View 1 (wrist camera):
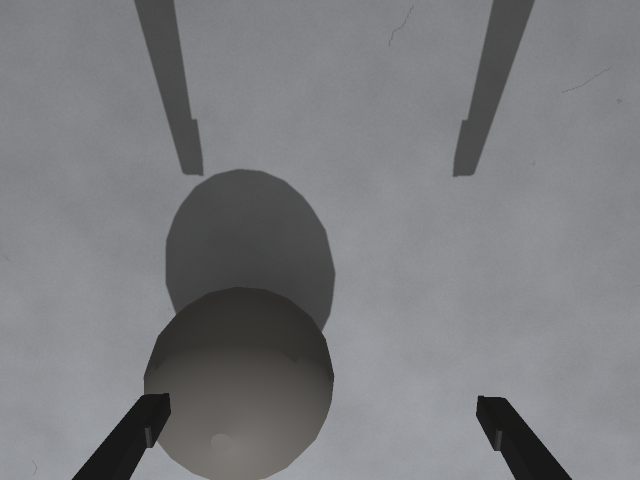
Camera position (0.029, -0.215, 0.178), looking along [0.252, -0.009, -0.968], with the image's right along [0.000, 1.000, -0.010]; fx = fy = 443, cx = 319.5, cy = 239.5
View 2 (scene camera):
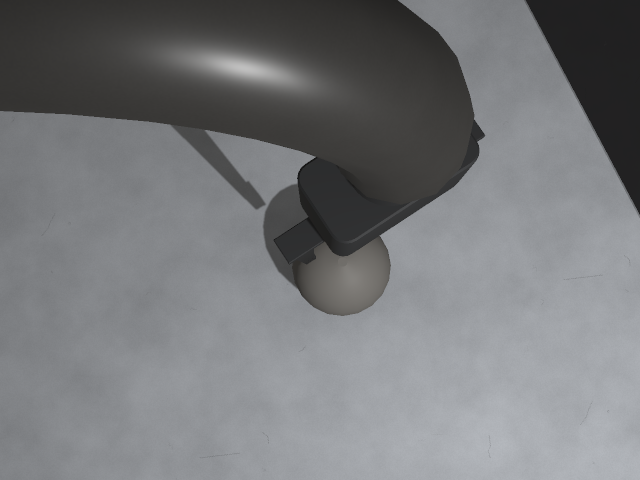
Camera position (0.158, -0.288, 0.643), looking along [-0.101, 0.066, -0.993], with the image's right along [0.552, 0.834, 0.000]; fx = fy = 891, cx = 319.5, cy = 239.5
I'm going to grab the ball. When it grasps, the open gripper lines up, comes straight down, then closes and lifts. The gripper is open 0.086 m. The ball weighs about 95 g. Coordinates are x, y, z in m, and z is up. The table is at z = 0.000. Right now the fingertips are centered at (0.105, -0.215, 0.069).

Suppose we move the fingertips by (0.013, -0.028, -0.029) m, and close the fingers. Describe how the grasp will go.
It's held firmly, and lifts cleanly.

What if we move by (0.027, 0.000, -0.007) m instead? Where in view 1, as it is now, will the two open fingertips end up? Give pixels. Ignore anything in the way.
(186, 463) and (461, 466)

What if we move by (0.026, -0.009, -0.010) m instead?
(161, 453) and (430, 455)

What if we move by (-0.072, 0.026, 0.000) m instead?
(251, 139) and (610, 140)

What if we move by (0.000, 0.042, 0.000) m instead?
(319, 403) and (627, 406)

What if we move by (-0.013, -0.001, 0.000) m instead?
(161, 361) and (475, 363)

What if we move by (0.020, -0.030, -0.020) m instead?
(106, 417) and (361, 419)

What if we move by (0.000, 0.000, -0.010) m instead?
(181, 382) and (465, 384)
